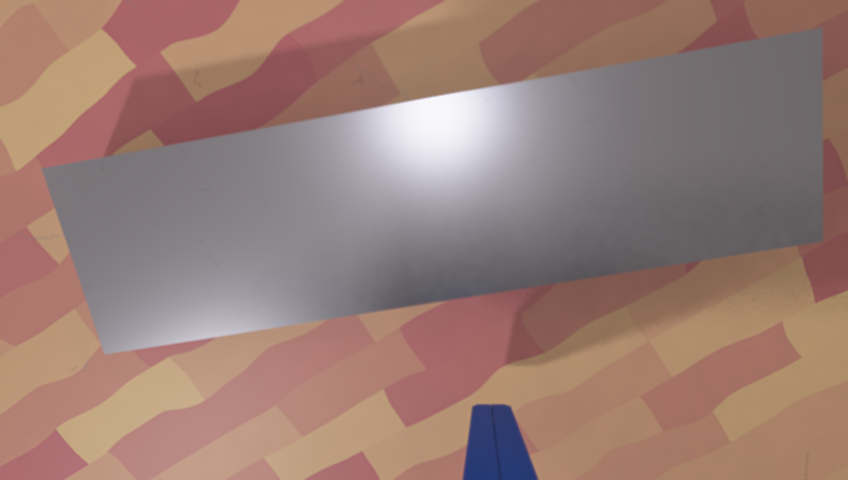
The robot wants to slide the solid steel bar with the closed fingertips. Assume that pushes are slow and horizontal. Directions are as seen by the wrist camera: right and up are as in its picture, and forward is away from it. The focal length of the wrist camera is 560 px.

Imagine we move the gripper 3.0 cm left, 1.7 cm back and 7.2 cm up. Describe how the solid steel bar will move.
It slides, and turns clockwise by about 30° (seen from above).
